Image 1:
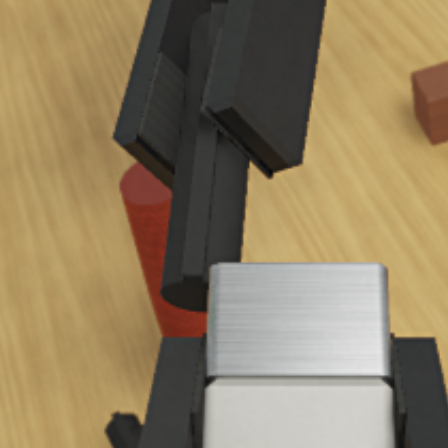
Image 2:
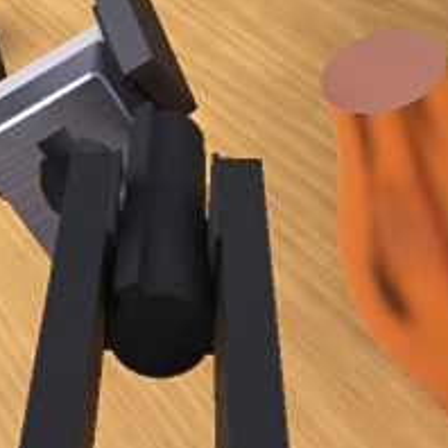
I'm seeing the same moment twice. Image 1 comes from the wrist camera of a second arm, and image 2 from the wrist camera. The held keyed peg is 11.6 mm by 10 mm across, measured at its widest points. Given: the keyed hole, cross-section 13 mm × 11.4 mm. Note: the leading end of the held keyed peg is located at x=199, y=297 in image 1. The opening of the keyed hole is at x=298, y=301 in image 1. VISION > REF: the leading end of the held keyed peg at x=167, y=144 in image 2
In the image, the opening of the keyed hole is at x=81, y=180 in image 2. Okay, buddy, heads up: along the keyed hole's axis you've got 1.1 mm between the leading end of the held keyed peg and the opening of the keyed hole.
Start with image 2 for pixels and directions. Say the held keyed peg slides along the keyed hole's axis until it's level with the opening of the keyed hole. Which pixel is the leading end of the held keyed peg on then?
x=167, y=141
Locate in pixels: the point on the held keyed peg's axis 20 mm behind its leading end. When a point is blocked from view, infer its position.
x=164, y=219
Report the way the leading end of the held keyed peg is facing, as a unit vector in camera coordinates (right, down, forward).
[0.03, -0.36, 0.93]
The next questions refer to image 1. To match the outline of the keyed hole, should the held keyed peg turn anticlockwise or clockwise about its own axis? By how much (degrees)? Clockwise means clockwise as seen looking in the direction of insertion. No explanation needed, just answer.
3° anticlockwise
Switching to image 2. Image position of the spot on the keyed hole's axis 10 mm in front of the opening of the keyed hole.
x=76, y=213
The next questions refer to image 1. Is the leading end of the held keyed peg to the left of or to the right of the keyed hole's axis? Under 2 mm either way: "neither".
Left
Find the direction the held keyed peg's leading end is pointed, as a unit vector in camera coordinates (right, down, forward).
[-0.05, 0.88, -0.46]
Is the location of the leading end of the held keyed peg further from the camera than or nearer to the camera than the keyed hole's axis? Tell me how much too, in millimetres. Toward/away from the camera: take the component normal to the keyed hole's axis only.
2 mm further
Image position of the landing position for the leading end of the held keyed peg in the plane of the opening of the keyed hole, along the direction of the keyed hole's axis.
x=198, y=305
